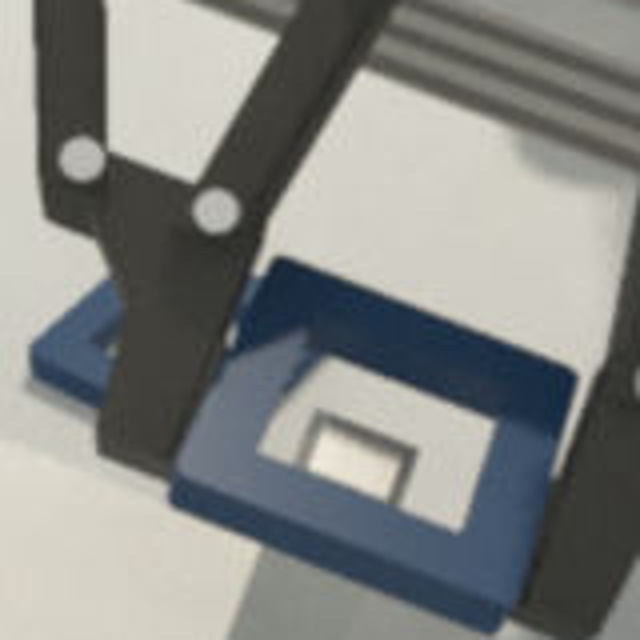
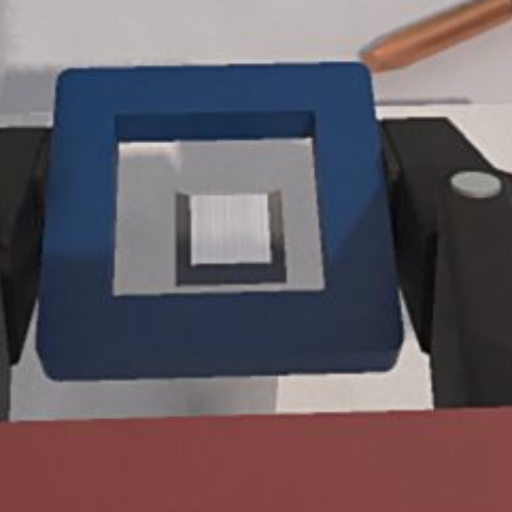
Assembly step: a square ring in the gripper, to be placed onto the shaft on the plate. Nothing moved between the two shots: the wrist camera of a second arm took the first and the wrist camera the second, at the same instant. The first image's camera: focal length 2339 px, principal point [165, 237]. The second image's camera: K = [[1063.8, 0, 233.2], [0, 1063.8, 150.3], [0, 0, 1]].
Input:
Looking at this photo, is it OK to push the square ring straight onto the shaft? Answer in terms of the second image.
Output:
Yes. It's lined up and straight, so guide it straight on.
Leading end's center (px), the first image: [372, 453]
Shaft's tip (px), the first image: [358, 455]
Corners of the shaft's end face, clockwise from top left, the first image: [330, 412], [406, 442], [386, 498], [308, 467]
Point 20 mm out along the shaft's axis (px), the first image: [410, 325]
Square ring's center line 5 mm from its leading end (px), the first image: [385, 421]
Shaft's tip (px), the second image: [229, 228]
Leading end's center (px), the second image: [217, 223]
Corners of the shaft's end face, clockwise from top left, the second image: [190, 196], [267, 194], [270, 262], [191, 264]
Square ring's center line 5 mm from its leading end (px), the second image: [216, 200]
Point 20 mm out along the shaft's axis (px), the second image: [229, 123]
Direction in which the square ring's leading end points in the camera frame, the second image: [0.00, 0.56, 0.83]
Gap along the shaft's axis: 1 mm
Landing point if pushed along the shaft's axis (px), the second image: [217, 228]
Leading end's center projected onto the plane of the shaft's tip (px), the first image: [370, 459]
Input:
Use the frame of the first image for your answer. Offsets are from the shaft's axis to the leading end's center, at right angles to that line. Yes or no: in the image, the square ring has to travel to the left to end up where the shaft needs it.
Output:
Yes
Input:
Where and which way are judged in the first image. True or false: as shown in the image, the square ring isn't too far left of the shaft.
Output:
True
